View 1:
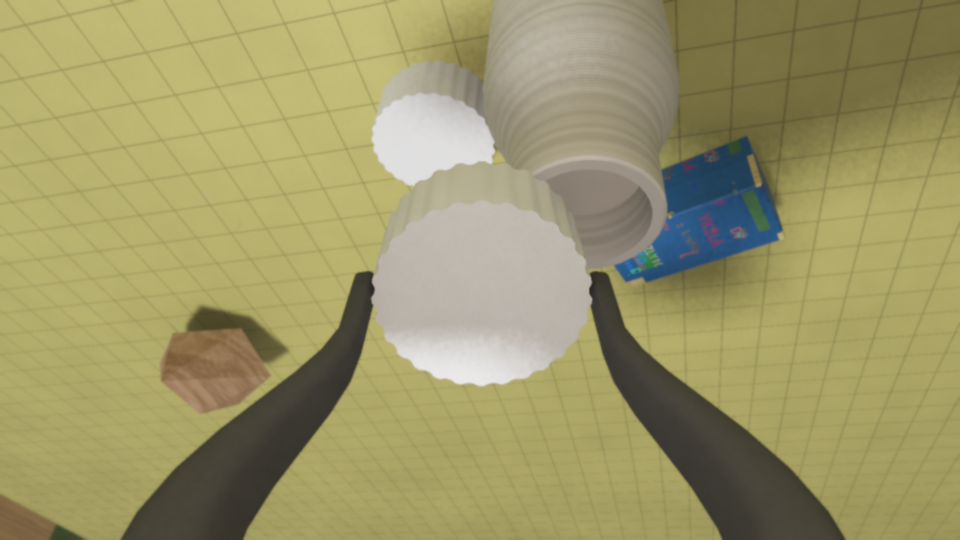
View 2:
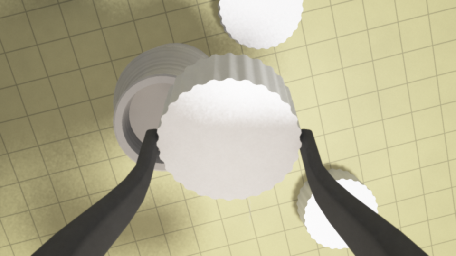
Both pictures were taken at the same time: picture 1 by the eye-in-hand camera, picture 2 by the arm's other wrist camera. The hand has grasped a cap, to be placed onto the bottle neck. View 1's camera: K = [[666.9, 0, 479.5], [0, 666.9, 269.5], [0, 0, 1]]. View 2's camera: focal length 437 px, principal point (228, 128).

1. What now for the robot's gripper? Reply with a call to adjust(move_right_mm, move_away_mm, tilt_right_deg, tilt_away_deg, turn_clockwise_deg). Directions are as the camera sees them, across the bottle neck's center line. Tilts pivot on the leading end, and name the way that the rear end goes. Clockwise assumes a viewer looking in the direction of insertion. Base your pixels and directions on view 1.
adjust(20.7, -3.5, -5, 18, 0)

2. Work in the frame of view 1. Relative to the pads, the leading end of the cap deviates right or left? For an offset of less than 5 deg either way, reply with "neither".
neither
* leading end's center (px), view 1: (481, 252)
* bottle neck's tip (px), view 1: (585, 219)
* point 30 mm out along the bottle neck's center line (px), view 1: (591, 342)
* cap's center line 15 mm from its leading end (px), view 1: (481, 293)
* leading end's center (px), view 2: (229, 113)
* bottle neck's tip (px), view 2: (163, 124)
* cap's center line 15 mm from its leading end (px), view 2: (229, 139)
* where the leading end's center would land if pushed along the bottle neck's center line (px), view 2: (227, 109)
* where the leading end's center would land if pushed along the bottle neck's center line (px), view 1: (483, 229)

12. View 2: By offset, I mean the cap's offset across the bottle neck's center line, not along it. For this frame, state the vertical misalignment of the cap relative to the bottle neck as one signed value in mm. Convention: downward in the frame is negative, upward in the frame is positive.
+4.4 mm

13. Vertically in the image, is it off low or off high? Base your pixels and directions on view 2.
High
